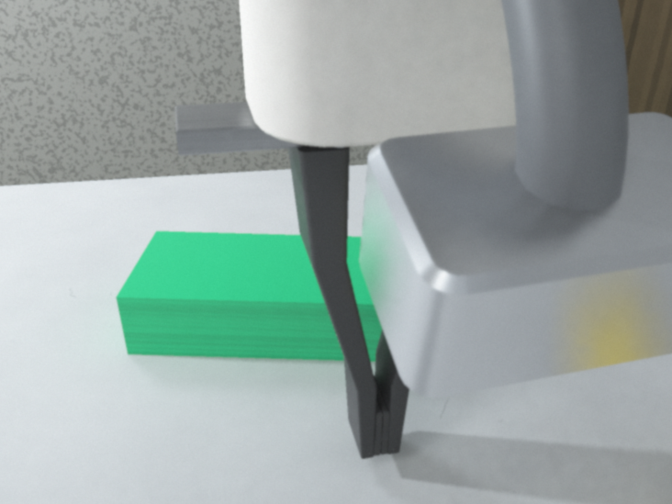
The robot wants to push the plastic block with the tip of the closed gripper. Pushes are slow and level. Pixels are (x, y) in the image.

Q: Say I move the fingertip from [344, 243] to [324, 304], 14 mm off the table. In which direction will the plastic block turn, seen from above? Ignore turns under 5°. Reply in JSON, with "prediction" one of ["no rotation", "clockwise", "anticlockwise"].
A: {"prediction": "clockwise"}

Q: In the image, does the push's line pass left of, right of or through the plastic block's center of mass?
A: Right of it
